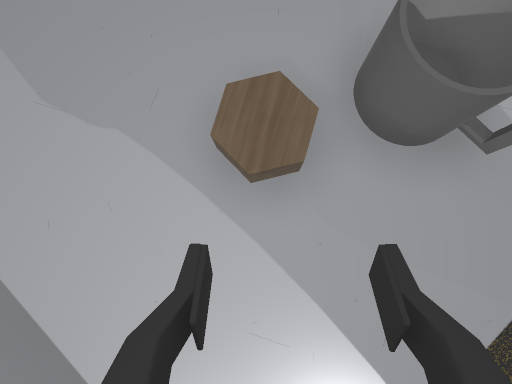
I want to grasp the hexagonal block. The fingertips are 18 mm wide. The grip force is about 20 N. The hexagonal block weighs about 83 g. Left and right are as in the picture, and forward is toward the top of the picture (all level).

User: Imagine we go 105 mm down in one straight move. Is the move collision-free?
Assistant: Yes
